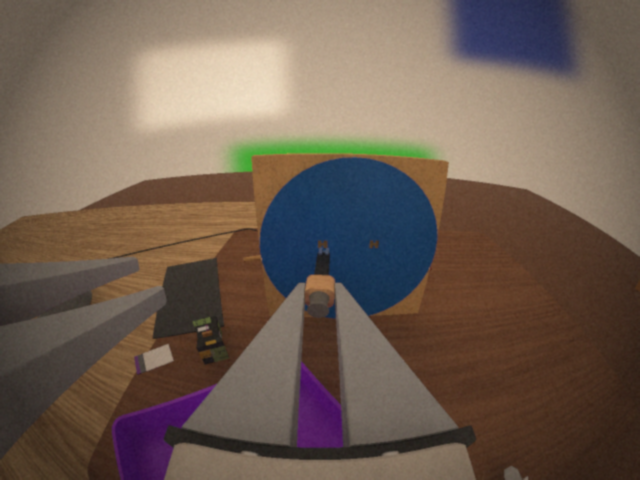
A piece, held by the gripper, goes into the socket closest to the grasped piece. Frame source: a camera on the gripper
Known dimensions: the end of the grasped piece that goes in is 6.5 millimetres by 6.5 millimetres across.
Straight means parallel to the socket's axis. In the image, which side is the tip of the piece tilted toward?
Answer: Right
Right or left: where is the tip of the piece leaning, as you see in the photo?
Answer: right
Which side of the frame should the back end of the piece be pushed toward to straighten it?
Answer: Right
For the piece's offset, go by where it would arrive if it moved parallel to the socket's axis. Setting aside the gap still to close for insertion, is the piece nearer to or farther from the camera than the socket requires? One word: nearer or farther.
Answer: nearer
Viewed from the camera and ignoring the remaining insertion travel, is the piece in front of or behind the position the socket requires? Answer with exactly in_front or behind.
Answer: in_front
